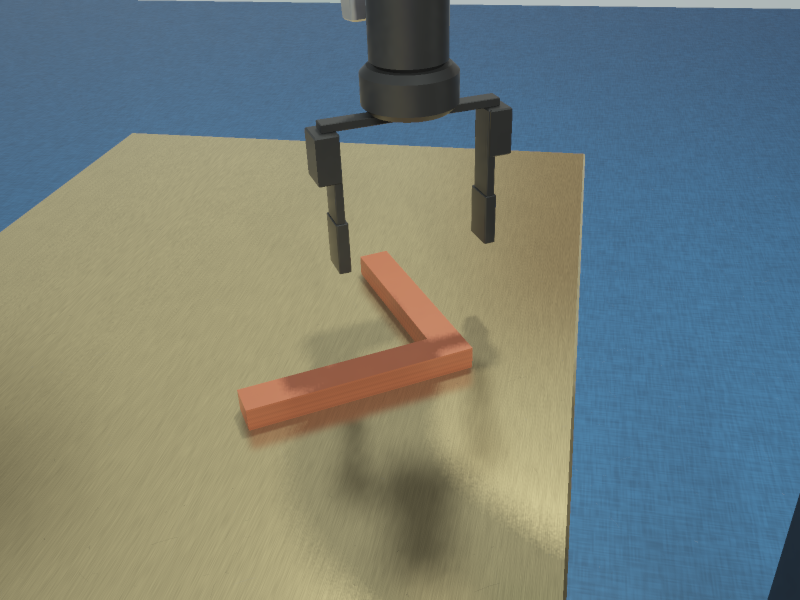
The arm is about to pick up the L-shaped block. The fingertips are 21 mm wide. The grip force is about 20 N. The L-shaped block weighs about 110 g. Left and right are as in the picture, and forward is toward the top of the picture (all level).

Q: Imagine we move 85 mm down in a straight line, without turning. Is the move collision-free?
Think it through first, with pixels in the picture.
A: Path of the gripper's tip: (413, 250) to (416, 345)
Height above the table: 63 mm to -22 mm
After 64 mm, a finger hits the table at (470, 301).
Answer: No.
